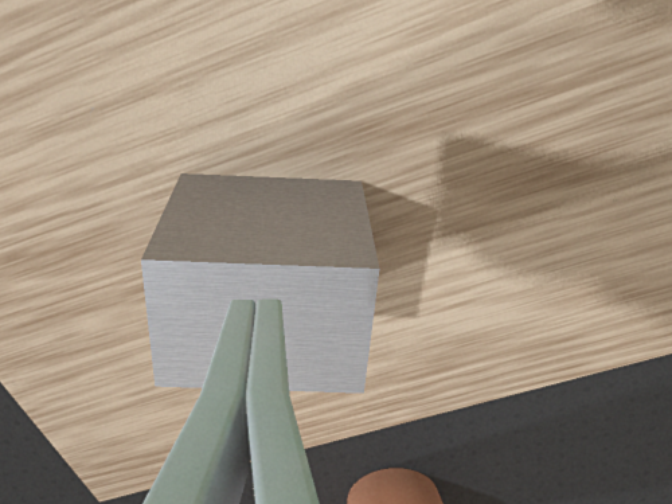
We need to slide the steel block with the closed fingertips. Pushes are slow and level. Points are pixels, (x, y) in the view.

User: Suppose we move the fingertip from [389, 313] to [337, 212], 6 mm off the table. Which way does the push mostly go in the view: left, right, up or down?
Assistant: up

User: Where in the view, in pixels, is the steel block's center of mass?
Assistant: [266, 275]

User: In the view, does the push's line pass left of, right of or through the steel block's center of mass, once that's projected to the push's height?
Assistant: Right of it

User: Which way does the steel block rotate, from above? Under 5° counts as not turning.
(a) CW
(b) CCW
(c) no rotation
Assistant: b
